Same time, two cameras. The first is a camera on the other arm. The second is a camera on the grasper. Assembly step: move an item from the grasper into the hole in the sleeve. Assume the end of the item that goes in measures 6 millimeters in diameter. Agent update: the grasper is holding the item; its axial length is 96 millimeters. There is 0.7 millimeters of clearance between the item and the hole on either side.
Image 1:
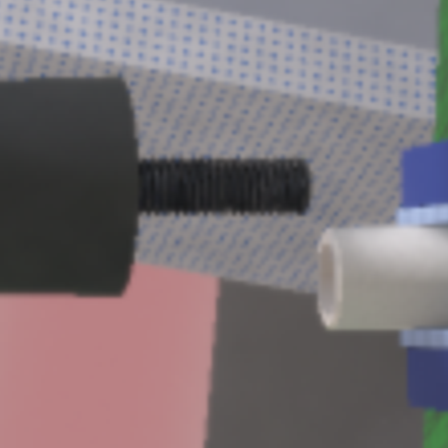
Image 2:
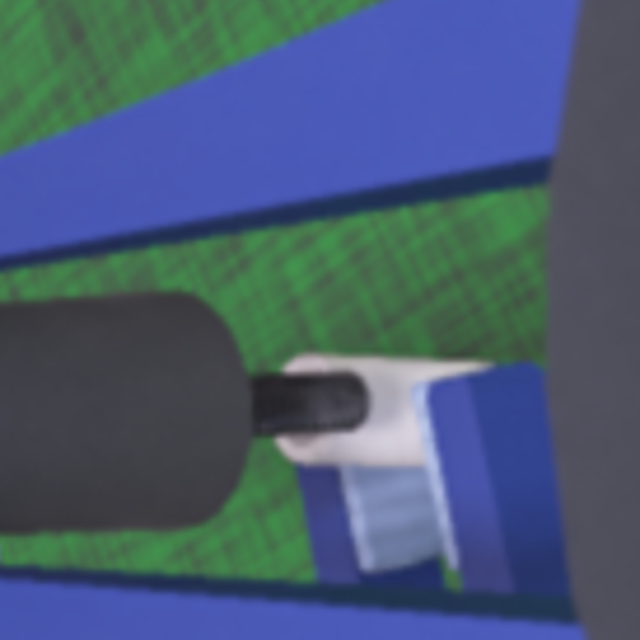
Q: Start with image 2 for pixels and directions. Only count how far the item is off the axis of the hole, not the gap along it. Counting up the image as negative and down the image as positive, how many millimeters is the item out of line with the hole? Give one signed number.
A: -0.9 mm

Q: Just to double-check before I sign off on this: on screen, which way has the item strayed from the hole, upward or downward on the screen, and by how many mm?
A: Upward, 0.9 mm

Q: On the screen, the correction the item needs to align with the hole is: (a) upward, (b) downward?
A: (b) downward

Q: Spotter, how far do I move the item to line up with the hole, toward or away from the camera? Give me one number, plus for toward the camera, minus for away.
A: -9.3 mm

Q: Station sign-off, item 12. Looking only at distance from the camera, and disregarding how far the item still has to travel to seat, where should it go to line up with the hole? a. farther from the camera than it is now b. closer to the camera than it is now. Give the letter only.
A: a

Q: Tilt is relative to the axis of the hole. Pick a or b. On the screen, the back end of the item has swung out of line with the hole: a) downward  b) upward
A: a

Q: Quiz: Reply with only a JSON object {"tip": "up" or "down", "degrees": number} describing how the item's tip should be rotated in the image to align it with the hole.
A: {"tip": "down", "degrees": 5}
